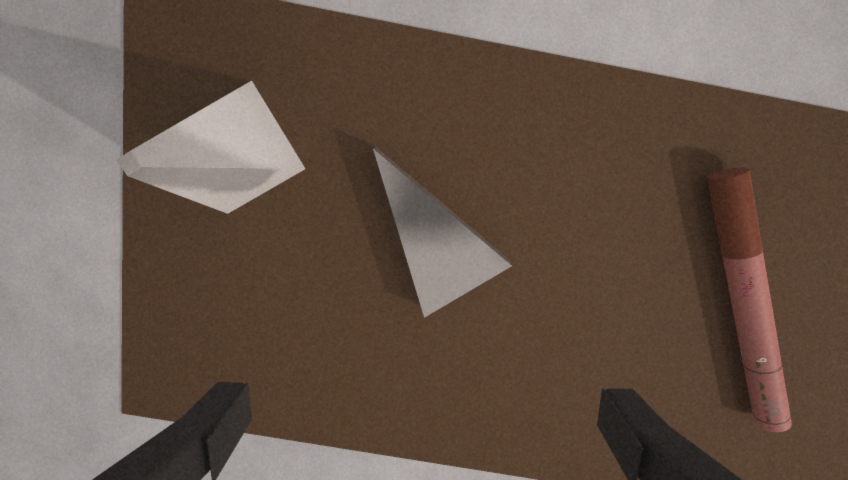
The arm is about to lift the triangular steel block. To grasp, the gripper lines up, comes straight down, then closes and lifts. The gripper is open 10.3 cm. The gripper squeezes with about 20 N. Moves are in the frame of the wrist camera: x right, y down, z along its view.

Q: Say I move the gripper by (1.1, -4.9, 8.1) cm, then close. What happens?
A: It's held firmly, and lifts cleanly.
